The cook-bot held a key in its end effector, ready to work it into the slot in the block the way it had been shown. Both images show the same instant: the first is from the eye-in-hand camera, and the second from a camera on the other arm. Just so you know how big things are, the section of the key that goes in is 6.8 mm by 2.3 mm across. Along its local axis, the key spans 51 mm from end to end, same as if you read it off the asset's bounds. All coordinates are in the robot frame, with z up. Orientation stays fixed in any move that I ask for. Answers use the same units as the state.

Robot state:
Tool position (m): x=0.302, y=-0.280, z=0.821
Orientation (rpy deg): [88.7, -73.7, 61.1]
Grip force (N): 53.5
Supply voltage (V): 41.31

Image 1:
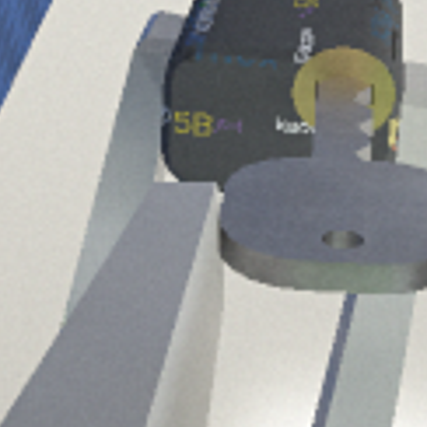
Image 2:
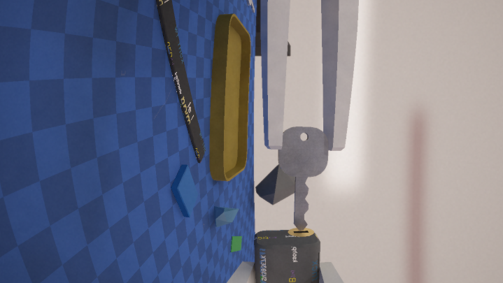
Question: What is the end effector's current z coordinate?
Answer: 0.821
